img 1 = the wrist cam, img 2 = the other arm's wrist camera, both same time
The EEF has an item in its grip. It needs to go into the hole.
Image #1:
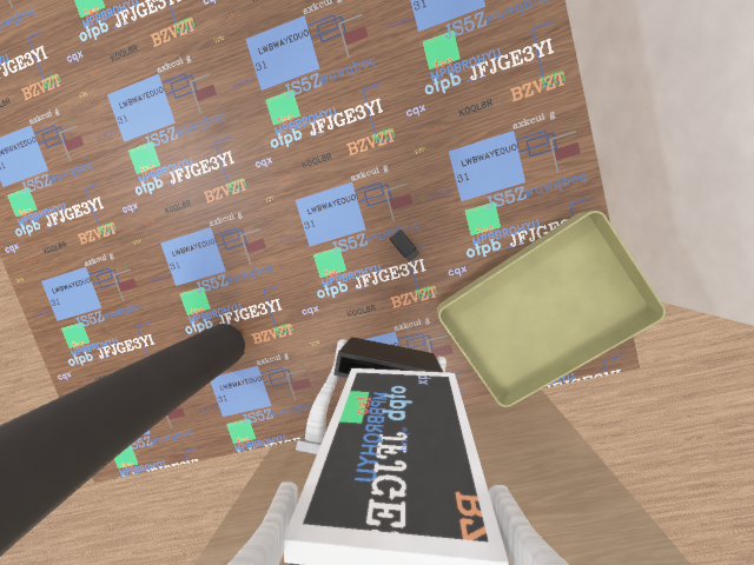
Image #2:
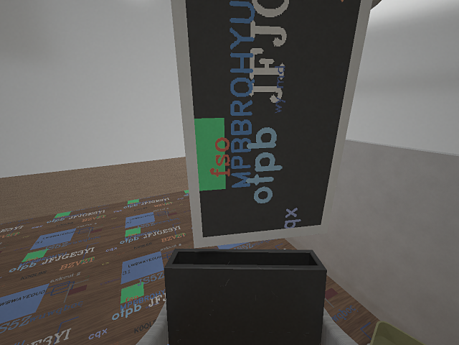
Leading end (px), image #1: x=402, y=376
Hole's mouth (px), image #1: x=388, y=374
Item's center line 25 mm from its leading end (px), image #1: x=400, y=400
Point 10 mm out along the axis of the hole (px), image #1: x=388, y=379
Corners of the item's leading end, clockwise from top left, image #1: x=351, y=368, x=454, y=372, x=453, y=385, x=351, y=380
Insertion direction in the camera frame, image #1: [0.06, 0.01, 1.00]
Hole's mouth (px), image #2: x=243, y=257
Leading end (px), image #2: x=261, y=234
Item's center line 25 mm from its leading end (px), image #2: x=263, y=183
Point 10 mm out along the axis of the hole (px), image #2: x=244, y=236
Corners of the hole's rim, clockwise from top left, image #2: x=178, y=250, x=309, y=252, x=318, y=265, x=171, y=263
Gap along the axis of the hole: 9 mm
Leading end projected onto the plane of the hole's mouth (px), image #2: x=260, y=253
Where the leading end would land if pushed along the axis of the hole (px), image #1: x=402, y=372

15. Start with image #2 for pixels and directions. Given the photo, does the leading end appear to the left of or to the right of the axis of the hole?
Right

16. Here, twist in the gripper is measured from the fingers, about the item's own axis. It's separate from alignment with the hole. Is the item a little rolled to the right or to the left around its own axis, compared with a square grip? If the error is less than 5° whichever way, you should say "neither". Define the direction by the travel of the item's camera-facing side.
neither

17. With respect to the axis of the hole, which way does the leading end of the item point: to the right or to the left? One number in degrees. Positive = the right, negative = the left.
-1

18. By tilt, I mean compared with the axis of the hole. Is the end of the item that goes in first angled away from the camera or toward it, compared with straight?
away

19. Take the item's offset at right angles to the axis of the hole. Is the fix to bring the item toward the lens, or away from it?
Toward the lens, 4 mm.

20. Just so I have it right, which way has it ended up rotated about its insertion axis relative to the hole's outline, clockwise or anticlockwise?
Anticlockwise

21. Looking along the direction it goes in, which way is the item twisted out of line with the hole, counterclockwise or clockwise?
It's twisted 10° counterclockwise out of line.
